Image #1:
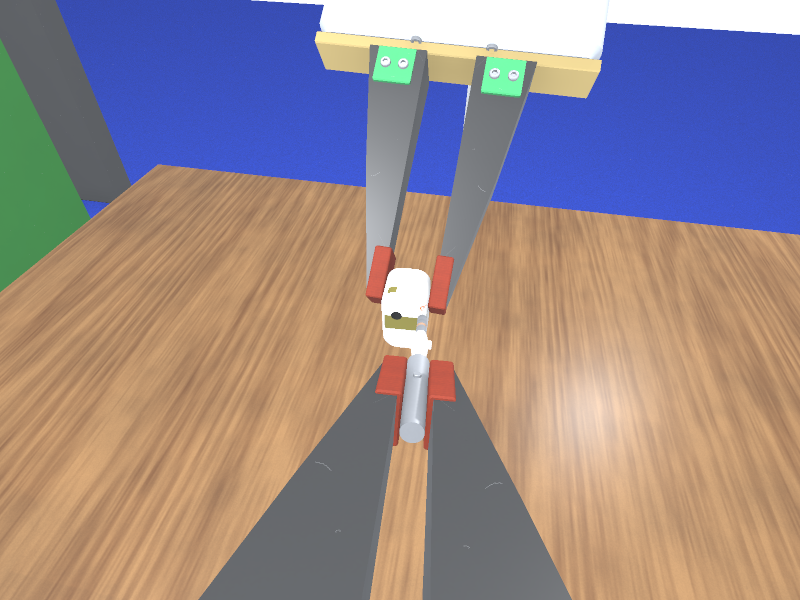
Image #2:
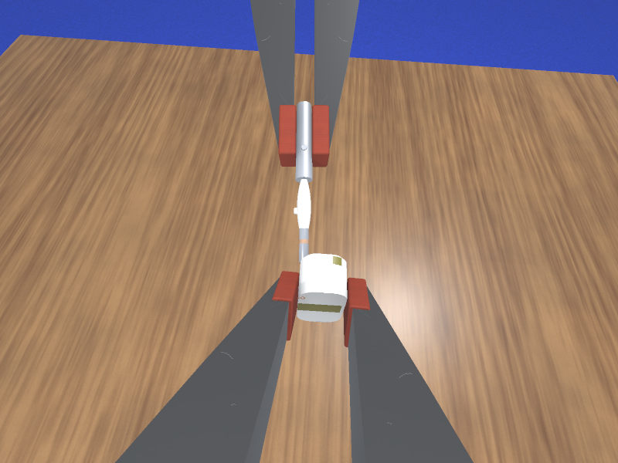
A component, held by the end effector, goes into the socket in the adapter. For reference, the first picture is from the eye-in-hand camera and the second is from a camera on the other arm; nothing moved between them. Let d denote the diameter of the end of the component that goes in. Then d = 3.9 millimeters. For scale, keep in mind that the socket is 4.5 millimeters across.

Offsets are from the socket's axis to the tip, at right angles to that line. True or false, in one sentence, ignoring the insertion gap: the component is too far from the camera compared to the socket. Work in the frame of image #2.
False, it is not too far from the camera.

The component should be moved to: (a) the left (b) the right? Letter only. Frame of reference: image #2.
b

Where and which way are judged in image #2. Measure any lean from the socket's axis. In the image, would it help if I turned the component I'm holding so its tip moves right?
No

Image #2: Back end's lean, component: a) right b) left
b

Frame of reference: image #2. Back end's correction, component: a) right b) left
a

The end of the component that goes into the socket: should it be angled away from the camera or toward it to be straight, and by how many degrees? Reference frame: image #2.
Toward the camera, 21°

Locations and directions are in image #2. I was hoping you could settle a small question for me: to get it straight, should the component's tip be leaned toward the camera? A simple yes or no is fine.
Yes
